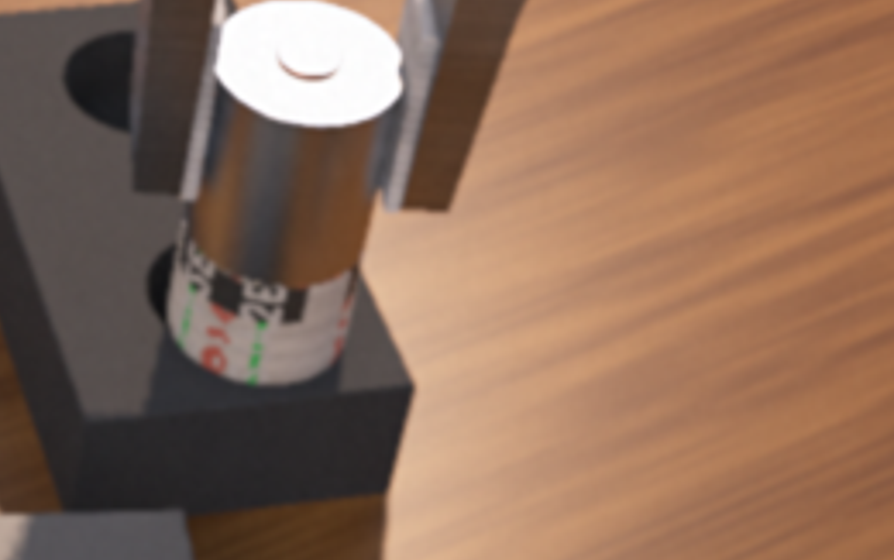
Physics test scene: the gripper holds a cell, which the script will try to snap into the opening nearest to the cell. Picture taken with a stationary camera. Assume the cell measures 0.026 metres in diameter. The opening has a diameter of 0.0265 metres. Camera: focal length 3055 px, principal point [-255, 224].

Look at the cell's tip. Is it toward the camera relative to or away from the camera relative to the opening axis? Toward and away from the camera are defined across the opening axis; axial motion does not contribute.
Toward
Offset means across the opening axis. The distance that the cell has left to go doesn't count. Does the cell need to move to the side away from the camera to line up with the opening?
Yes
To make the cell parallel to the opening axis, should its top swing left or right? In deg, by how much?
0 degrees
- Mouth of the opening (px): [234, 293]
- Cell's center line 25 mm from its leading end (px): [281, 196]
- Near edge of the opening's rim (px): [222, 353]
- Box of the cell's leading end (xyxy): [168, 262, 344, 385]
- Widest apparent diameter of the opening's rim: 180 px
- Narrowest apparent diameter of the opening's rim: 120 px
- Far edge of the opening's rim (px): [246, 235]
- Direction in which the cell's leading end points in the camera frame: [-0.03, 0.74, 0.68]
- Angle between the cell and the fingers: 0 degrees
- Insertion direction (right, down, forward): [-0.03, 0.74, 0.68]
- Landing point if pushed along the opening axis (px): [256, 323]
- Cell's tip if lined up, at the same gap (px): [234, 292]
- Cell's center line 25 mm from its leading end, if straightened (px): [281, 196]
